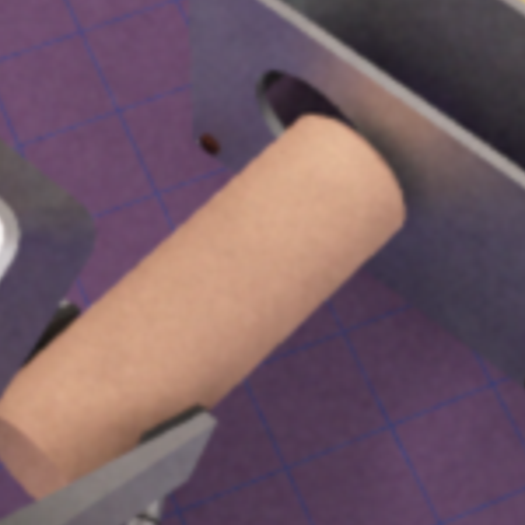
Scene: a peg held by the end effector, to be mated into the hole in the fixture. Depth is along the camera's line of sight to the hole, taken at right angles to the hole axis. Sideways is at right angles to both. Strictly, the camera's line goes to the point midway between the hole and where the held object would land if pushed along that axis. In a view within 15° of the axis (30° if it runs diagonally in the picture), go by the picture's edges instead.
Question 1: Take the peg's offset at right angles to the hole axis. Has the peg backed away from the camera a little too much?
No
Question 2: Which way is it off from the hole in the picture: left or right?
Right
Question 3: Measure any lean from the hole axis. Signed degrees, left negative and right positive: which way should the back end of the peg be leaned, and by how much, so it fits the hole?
+2°
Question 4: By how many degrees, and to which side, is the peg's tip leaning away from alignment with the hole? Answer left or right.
2 degrees, right
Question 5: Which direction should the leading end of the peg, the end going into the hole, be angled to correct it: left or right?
left
